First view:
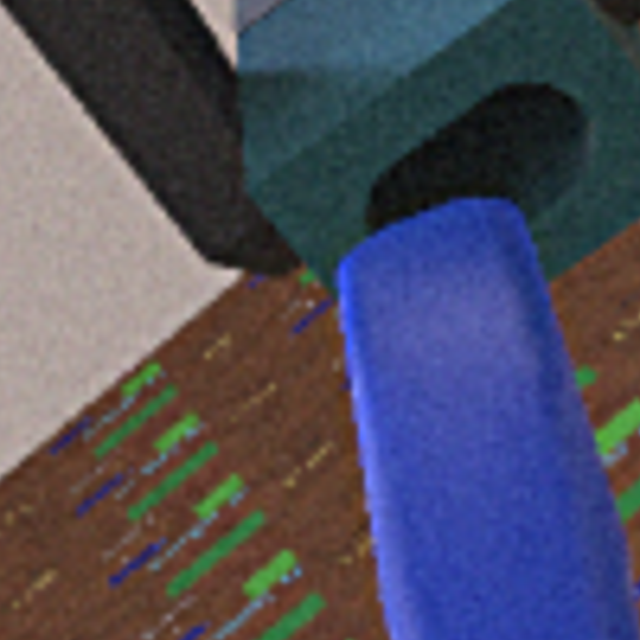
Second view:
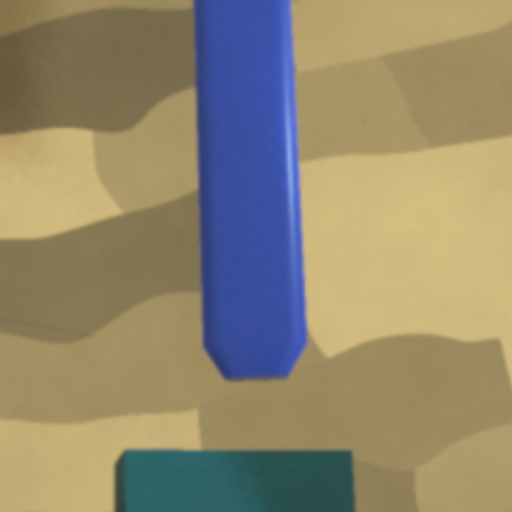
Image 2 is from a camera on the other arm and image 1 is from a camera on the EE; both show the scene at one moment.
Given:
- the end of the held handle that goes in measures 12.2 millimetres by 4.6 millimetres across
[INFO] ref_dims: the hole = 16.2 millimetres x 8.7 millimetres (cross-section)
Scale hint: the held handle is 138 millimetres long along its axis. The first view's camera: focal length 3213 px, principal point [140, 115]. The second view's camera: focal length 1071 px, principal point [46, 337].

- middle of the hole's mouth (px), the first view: [479, 179]
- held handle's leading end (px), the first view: [426, 234]
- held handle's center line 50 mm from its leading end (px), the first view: [507, 587]
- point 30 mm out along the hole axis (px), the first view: [528, 351]
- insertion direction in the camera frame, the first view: [0.01, -0.30, 0.95]
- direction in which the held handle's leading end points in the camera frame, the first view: [0.01, -0.30, 0.95]
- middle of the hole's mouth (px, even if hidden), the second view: [225, 458]
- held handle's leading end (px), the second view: [255, 378]
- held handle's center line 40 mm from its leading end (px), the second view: [243, 62]
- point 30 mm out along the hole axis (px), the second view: [217, 213]
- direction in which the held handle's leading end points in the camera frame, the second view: [0.00, 0.98, -0.21]
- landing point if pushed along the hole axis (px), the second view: [258, 456]
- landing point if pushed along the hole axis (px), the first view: [416, 187]
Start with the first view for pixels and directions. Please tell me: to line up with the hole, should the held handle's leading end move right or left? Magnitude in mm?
right, 4 mm
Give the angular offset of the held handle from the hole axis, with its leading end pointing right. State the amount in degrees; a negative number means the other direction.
0
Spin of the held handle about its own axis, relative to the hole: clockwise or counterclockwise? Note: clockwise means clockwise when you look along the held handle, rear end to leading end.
clockwise
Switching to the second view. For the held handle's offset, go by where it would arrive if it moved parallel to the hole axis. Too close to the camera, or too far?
Too close.
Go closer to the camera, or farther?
Farther.
